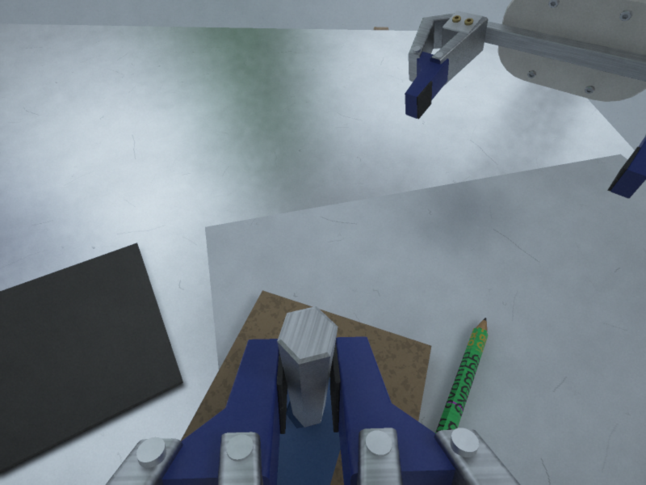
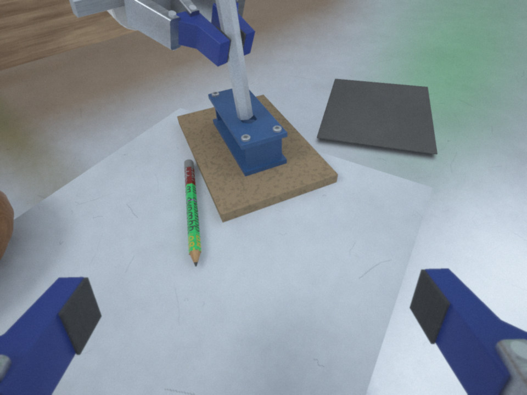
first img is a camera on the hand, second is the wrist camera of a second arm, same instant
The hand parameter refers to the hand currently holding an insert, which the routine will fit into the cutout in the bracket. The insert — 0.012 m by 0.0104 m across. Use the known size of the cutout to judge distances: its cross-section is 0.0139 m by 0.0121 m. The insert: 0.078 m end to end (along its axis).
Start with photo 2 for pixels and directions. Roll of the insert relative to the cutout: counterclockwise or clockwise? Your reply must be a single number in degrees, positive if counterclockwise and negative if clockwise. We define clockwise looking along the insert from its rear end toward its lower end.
5

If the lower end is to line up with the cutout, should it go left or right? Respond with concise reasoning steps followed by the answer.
Lower end at (245, 117), cutout at (248, 119)
Gap along the axis ≈ 2.1 mm
Pushed straight in, it lands at (245, 119)
Its miss has a component of 2.8 px left
Scale that way ≈ 1.29 px/mm
Offset = 2.8 / 1.29 = 2.2 mm
Final answer: right

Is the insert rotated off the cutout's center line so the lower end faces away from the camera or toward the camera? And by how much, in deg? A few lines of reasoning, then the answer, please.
Lower end at (245, 117)
50 mm back along its center line: (233, 47)
If it were straight, that would be at (238, 49)
The difference has a component of 2.4 px away from the camera
At about 0.57 px/mm, that's 2.4 / 0.57 = 4.2 mm
Its rear end leans asin(4.2 / 50) = 5° that way, so its lower end points toward the camera
Final answer: 5 degrees toward

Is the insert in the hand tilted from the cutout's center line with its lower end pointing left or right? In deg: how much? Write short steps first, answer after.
Lower end at (245, 117)
50 mm back along its center line: (233, 47)
If it were straight, that would be at (238, 49)
The difference has a component of 5.0 px left
At about 1.53 px/mm, that's 5.0 / 1.53 = 3.3 mm
Its rear end leans asin(3.3 / 50) = 4° that way, so its lower end points right
Final answer: 4 degrees right
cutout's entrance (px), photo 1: (303, 409)
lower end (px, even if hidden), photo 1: (309, 410)
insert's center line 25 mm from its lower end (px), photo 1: (308, 395)
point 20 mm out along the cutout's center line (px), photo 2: (246, 94)
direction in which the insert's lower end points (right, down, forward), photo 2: [0.12, 0.74, 0.66]
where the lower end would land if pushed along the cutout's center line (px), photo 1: (309, 411)

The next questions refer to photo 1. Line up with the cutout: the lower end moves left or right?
left

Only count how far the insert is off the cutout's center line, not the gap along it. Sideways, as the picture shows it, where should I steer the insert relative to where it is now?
Further left

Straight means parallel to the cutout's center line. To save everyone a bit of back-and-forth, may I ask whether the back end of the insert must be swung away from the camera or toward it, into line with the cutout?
Away
